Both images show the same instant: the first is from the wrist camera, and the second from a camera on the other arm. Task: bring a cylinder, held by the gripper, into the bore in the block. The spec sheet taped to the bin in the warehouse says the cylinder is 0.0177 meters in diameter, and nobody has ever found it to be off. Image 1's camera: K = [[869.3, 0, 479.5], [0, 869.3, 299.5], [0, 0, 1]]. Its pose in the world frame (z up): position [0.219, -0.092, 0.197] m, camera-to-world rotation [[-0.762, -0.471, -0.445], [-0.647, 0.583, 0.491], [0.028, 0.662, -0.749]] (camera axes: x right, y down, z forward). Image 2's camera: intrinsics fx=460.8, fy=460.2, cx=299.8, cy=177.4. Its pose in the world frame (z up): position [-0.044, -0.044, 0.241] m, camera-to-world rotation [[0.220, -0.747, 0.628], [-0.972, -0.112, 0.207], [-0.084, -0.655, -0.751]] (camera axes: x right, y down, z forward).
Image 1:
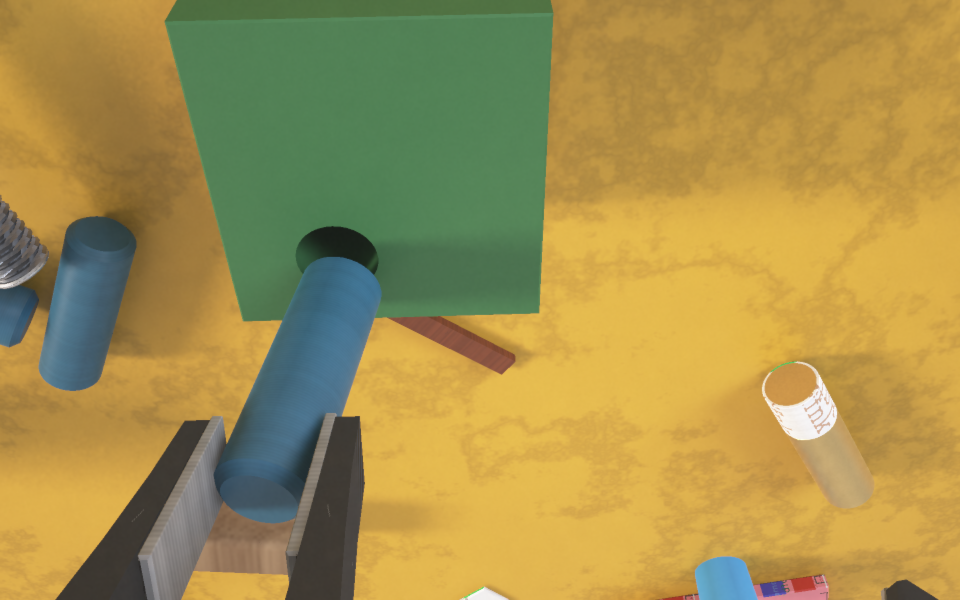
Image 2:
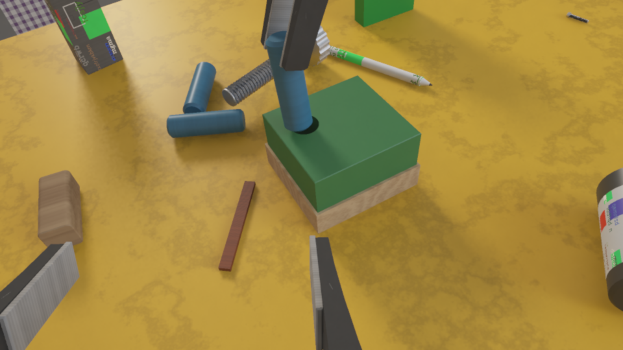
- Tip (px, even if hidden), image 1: [344, 282]
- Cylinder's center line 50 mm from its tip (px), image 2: [283, 50]
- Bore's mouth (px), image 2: [304, 124]
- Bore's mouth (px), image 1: [337, 259]
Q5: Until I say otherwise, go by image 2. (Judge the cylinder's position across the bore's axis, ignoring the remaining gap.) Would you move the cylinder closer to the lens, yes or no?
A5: No
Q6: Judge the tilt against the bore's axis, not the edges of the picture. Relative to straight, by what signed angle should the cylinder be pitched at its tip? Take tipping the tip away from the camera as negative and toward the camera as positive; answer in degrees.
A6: -9°
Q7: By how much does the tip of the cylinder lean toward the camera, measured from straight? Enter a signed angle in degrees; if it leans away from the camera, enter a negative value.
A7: 9°
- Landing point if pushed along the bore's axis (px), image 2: [299, 128]
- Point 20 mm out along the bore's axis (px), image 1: [327, 321]
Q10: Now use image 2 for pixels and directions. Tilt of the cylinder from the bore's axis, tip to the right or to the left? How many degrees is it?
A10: Right, 4°
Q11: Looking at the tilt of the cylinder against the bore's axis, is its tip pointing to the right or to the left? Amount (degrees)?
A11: Right, 4°
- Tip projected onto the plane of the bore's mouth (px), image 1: [345, 274]
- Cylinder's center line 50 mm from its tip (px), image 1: [273, 462]
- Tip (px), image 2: [298, 125]
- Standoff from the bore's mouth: 2.6 mm
